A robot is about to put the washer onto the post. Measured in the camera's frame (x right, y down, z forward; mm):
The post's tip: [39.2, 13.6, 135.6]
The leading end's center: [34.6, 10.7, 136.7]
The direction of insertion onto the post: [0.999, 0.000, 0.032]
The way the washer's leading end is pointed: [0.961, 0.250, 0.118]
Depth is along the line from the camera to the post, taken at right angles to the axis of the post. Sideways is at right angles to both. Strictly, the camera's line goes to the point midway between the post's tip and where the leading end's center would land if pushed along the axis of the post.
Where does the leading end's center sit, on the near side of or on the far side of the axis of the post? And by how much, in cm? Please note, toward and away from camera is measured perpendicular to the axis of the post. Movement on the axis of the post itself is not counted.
0.10 cm to the far side
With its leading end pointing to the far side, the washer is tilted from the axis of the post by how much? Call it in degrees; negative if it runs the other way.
+6
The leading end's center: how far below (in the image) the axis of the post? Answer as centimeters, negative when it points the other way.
-0.29
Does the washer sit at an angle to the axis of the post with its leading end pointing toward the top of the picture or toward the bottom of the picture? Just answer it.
Down
